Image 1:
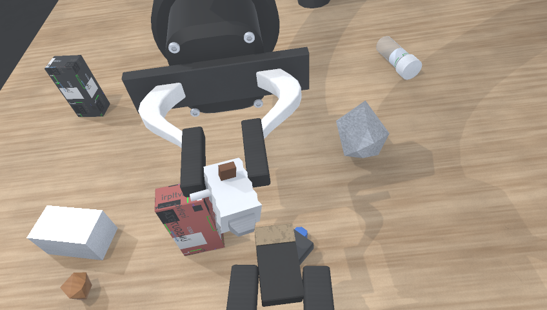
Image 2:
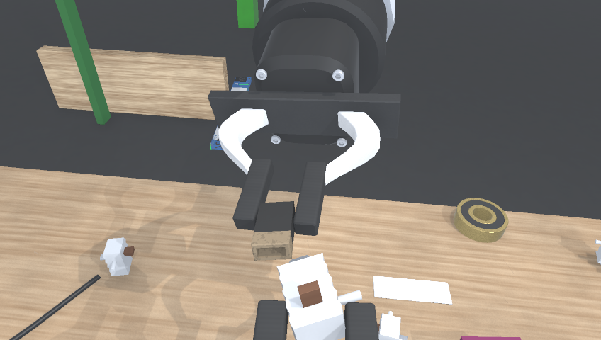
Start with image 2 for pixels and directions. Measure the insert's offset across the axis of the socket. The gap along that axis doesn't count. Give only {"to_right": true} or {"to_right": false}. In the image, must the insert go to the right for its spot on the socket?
{"to_right": false}
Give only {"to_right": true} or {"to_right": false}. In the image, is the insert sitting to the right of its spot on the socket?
{"to_right": true}
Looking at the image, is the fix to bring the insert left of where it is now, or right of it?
The fix is to bring it left.
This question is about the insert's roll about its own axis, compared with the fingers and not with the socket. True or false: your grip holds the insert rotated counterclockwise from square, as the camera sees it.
True
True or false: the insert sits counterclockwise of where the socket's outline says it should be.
True.
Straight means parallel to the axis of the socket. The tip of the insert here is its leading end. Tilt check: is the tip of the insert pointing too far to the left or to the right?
left
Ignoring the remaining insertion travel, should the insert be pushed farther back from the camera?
No.
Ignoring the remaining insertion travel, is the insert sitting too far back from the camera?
Yes.
